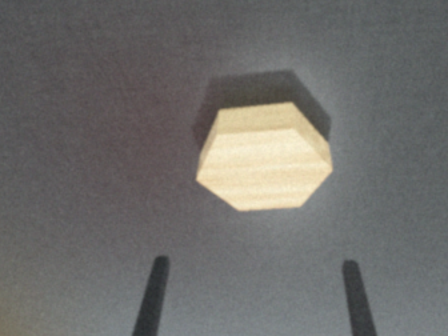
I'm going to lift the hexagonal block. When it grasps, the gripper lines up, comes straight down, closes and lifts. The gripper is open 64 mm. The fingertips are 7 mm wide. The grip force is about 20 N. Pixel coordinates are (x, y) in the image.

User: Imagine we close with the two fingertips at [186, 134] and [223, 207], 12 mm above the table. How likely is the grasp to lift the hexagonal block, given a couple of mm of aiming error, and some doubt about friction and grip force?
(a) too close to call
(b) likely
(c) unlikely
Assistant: c
